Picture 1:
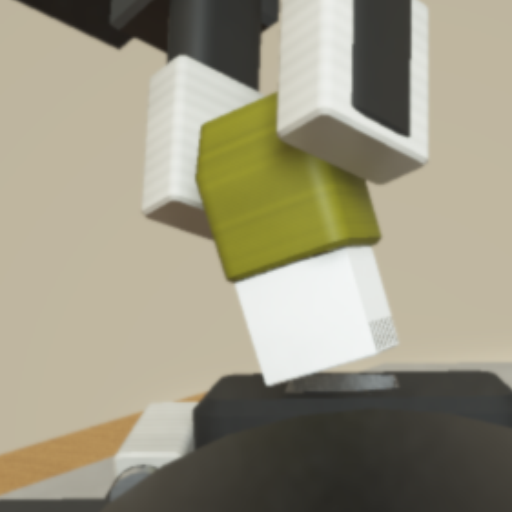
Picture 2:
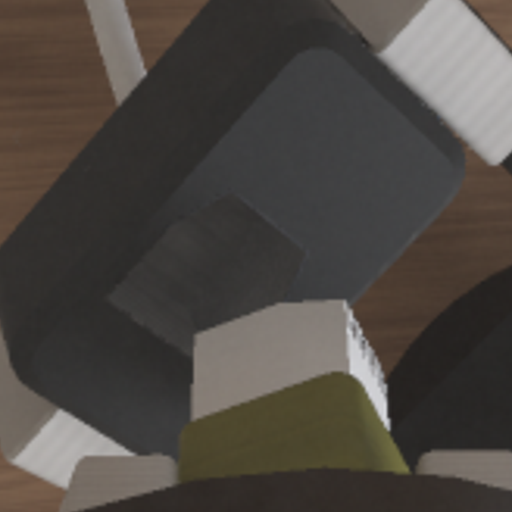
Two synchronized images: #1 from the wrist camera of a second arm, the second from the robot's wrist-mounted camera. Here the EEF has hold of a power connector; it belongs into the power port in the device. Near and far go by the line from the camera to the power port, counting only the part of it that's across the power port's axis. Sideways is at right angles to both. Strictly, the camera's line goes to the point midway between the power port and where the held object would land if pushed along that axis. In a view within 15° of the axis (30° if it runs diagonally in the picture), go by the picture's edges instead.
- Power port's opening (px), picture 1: (343, 382)
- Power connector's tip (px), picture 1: (337, 364)
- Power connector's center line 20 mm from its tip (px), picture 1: (292, 212)
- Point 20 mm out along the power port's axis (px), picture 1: (340, 237)
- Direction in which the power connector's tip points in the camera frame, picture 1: [0.29, 0.95, 0.13]
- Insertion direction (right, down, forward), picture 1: [0.01, 0.97, 0.23]
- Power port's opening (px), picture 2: (216, 281)
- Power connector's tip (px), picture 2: (295, 360)
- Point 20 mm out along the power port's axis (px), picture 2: (274, 394)
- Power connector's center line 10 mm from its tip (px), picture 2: (297, 430)
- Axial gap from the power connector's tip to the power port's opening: 4.1 mm
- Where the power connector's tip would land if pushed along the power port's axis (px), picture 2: (283, 339)
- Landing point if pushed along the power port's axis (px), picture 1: (338, 394)
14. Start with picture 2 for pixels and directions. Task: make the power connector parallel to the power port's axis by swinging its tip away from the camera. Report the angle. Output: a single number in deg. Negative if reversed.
0
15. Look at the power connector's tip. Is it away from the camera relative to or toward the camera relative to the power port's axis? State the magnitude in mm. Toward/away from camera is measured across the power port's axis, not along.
9.5 mm away
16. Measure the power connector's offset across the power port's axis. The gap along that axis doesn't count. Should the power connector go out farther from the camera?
No
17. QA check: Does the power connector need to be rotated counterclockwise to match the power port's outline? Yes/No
Yes
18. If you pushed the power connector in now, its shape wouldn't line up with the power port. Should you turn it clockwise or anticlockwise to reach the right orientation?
Turn it anticlockwise.
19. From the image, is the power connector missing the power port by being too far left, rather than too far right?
No
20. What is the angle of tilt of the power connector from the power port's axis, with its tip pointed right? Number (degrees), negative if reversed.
17
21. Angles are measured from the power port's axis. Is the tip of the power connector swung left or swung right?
It's swung right.
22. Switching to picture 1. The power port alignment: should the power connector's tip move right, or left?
Right
